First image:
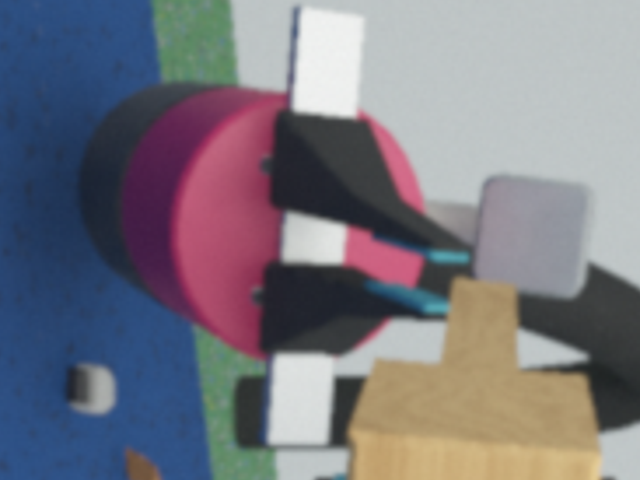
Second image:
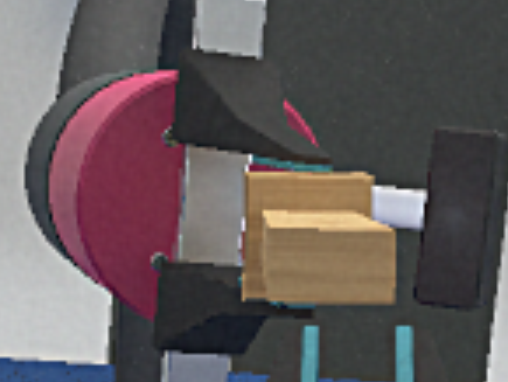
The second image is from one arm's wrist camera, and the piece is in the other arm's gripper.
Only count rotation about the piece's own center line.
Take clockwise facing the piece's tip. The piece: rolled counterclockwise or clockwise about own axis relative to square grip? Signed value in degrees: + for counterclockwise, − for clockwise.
5
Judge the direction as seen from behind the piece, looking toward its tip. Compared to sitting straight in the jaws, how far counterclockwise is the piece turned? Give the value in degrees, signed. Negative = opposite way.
-5
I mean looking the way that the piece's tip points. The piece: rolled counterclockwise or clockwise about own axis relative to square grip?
Clockwise
